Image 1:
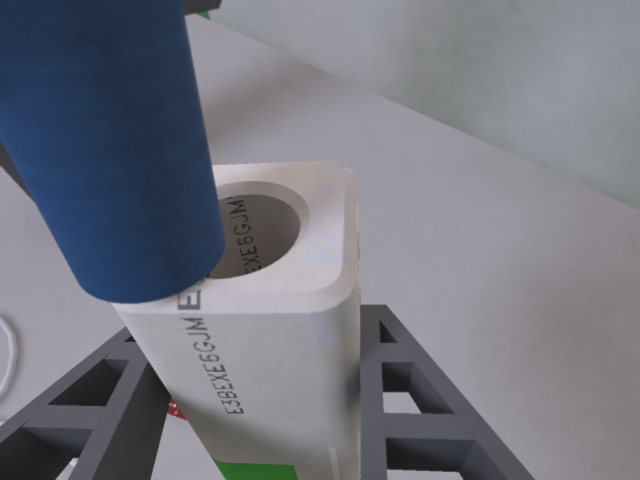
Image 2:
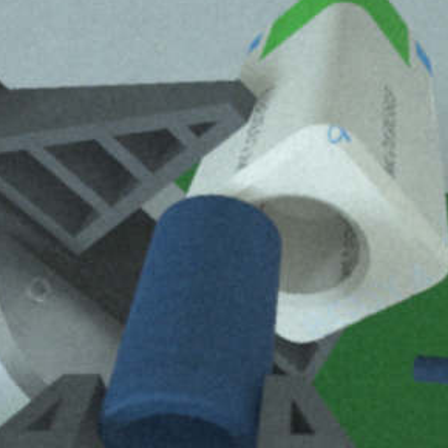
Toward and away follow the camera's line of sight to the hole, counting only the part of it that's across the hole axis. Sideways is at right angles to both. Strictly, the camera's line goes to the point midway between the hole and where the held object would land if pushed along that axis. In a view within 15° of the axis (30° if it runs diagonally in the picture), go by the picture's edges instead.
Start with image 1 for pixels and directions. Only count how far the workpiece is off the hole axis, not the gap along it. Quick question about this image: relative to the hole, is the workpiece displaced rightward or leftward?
It's displaced leftward.

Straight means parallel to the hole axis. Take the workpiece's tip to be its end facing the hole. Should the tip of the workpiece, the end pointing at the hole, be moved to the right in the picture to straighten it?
Yes

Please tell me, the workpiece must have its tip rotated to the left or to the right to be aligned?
To the right.

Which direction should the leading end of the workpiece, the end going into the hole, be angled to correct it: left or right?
right

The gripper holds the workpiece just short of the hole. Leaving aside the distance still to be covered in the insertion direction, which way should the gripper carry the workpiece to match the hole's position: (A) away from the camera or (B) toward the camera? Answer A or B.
A

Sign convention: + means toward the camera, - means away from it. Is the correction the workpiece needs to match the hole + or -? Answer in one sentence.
The correction is -.
